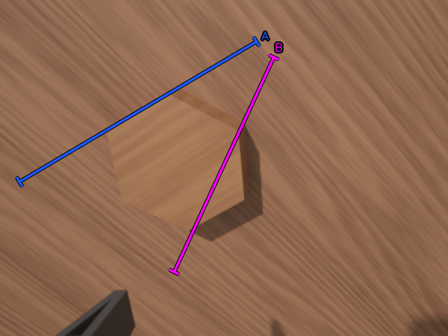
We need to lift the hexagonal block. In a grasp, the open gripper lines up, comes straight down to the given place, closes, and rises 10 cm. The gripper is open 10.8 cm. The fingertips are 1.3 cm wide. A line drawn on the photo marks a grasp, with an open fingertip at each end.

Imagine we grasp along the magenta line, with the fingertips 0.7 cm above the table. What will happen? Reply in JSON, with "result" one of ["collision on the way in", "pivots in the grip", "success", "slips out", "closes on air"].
{"result": "success"}
